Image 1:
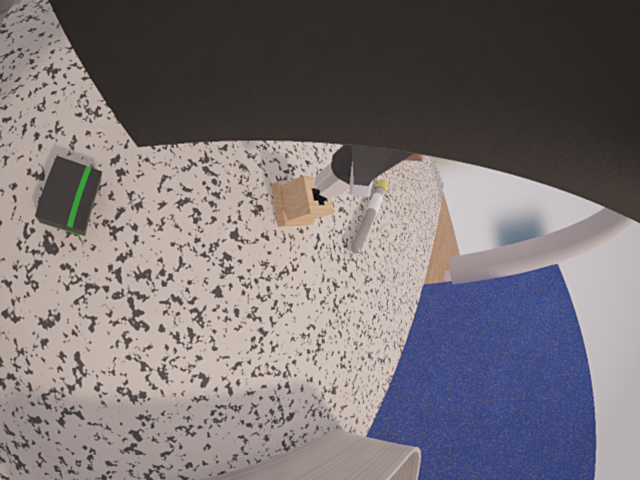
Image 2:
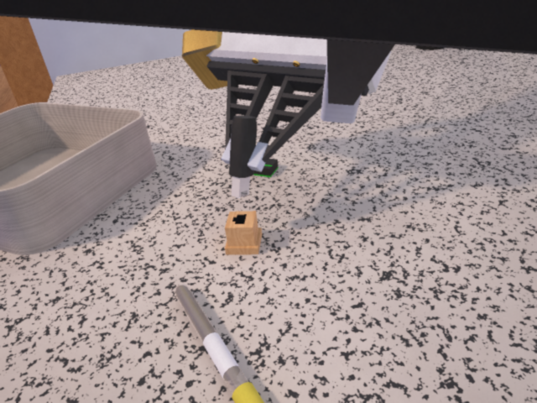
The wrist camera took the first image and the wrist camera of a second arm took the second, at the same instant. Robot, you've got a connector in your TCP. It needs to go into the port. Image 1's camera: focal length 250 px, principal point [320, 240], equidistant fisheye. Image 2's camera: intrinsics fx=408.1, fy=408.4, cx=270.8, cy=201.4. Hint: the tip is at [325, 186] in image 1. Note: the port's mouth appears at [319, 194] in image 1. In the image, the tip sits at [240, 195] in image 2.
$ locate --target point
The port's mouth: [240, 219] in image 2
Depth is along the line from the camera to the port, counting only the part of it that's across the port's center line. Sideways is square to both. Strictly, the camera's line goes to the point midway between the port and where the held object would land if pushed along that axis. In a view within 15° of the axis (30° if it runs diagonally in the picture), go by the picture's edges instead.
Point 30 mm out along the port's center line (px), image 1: [371, 176]
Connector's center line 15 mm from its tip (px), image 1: [346, 170]
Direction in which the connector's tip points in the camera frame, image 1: [-0.55, 0.29, 0.78]
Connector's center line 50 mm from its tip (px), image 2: [244, 123]
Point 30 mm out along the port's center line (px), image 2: [234, 181]
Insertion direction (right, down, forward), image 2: [0.09, 0.84, 0.54]
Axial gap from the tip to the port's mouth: 0.0123 m
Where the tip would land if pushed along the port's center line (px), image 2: [242, 210]
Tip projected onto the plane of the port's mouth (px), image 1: [305, 194]
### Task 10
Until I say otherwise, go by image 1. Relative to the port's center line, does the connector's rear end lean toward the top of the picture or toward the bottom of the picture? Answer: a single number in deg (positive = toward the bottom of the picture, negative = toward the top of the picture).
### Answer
-12.0
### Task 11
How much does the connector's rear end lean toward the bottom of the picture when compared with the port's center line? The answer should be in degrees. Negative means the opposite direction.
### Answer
-12.0
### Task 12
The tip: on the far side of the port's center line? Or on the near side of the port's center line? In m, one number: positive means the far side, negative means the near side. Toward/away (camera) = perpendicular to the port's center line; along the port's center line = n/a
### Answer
-0.0110
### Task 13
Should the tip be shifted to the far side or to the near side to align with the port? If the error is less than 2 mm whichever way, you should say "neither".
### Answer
Far side
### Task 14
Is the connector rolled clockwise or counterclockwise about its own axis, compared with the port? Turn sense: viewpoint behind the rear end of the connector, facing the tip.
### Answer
Clockwise
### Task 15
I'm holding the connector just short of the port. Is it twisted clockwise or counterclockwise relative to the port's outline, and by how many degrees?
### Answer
Clockwise, 28.8 degrees.
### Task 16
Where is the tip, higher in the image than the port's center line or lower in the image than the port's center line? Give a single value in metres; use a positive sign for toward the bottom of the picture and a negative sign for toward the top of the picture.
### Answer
-0.0026
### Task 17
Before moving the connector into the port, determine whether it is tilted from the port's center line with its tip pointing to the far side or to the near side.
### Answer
Far side
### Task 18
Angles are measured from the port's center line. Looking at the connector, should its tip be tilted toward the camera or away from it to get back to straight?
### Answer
toward
